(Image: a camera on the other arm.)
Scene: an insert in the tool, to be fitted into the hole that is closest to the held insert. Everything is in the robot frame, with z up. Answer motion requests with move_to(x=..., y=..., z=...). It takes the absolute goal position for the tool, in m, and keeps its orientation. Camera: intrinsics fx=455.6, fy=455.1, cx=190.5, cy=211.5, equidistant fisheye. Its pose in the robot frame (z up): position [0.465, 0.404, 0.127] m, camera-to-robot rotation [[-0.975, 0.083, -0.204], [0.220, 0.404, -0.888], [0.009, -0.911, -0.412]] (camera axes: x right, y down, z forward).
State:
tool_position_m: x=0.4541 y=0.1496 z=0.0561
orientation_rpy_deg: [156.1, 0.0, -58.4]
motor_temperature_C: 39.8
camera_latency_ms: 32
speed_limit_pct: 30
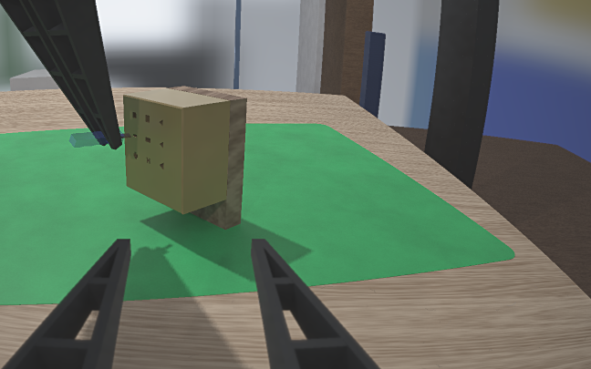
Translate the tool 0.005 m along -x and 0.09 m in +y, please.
move_to(x=0.4491, y=0.2396, z=0.0561)
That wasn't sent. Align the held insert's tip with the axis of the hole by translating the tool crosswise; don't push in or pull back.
move_to(x=0.4550, y=0.1479, z=0.0546)
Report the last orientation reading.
[156.1, 0.0, -58.4]
